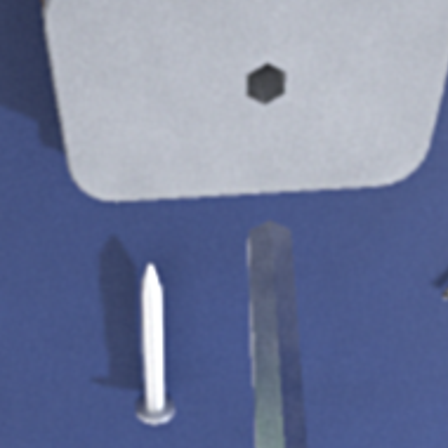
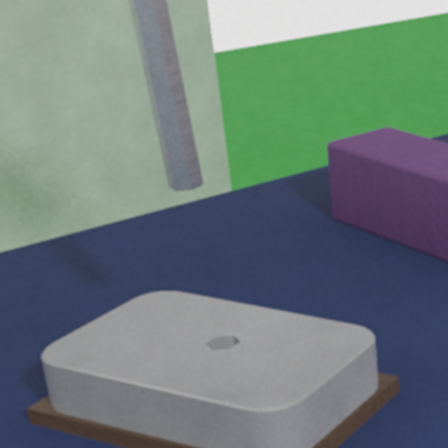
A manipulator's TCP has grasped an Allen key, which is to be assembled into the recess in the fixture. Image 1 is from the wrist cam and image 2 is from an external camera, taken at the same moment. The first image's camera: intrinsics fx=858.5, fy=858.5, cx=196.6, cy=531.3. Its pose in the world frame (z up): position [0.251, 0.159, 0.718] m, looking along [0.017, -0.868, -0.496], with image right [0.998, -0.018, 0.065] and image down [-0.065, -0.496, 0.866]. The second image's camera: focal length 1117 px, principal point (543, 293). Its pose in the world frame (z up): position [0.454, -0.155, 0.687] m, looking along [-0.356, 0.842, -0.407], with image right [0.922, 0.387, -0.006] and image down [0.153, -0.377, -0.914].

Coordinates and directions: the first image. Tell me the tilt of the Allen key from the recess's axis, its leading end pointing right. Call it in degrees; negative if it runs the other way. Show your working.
Leading end at (268, 237)
30 mm back along its center line: (276, 371)
If it were straight, that would be at (288, 369)
The difference has a component of 12.7 px left
At about 6.34 px/mm, that's 12.7 / 6.34 = 2.0 mm
Its tail end leans asin(2.0 / 30) = 4° that way, so its leading end points right
So: 4
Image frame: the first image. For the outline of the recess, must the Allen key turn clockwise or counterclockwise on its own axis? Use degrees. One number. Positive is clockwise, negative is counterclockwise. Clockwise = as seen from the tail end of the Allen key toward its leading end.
-1
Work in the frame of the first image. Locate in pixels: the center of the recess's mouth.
(266, 84)
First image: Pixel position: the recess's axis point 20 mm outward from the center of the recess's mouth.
(277, 148)
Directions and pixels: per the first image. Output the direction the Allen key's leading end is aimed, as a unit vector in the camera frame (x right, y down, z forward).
[0.00, -0.88, 0.48]
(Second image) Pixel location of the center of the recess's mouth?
(222, 342)
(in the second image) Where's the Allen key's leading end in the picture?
(186, 186)
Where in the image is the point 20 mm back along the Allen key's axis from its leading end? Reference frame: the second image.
(170, 107)
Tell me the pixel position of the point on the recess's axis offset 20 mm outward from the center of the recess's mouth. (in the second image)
(213, 272)
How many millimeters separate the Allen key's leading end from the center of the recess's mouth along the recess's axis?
42.7 mm
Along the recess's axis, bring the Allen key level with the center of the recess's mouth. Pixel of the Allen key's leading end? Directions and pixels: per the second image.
(208, 341)
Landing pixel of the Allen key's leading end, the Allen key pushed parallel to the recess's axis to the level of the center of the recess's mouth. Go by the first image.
(246, 89)
